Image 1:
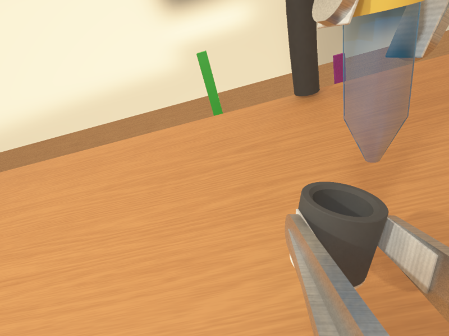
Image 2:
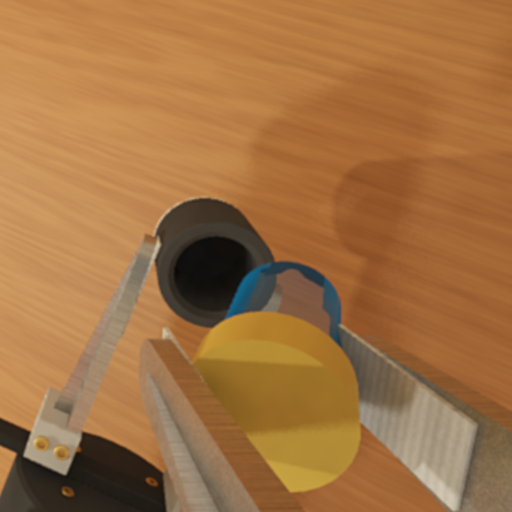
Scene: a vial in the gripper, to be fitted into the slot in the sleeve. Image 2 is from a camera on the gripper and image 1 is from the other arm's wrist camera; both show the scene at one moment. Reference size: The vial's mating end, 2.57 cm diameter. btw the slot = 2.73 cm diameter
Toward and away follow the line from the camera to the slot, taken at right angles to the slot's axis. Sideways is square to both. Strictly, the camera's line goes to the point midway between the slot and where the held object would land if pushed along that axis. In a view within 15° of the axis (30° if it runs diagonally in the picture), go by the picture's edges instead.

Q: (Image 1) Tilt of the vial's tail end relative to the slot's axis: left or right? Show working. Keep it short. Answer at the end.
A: Tip at (372, 159)
50 mm back along its center line: (377, 54)
If it were straight, that would be at (404, 50)
The difference has a component of 26.0 px left
At about 2.76 px/mm, that's 26.0 / 2.76 = 9.4 mm
Its tail end leans asin(9.4 / 50) = 11° that way, so its tip points right
Answer: left

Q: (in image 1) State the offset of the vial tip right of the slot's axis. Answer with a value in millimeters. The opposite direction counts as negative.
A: 7.8

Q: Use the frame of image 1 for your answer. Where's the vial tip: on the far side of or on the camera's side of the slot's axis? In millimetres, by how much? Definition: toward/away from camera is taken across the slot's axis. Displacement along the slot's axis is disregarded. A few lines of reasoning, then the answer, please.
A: Image 1: tip at (372, 159), slot at (342, 198)
Image 2: tip at (292, 279), slot at (215, 276)
Let g be the gap along the axis, d the offset away from image 1's camera, and s the offset to the right in image 1
s ≈ 7.8 mm
In image 1 it looks 22.7 mm out along the axis: 0.91 g + 0.42 d - 0.01 s = 22.7
In image 2 it looks 20.1 mm across the axis (right is positive): 0.96 d + 0.28 s = 20.1
Solving: g = 16.4 mm, d = 18.7 mm
Answer: 18.7 mm to the far side

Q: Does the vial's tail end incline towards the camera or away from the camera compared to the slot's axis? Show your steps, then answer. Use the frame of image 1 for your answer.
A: If it were straight, the vial would be seen about 74° from end-on
It's seen about 60° from end-on
Its tail end leans 74 - 60 = 14° towards the camera, so its tip points away from the camera
Answer: towards

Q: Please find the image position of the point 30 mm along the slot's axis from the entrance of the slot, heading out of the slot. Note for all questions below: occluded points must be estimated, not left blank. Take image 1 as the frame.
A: (358, 138)

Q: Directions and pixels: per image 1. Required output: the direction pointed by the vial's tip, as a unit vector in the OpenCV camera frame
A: [0.23, 0.86, 0.46]

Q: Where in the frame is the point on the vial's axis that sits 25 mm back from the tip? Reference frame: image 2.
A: (286, 309)

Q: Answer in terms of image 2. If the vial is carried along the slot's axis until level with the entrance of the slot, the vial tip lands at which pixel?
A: (279, 261)

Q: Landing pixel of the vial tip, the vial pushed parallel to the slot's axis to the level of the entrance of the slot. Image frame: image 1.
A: (363, 188)
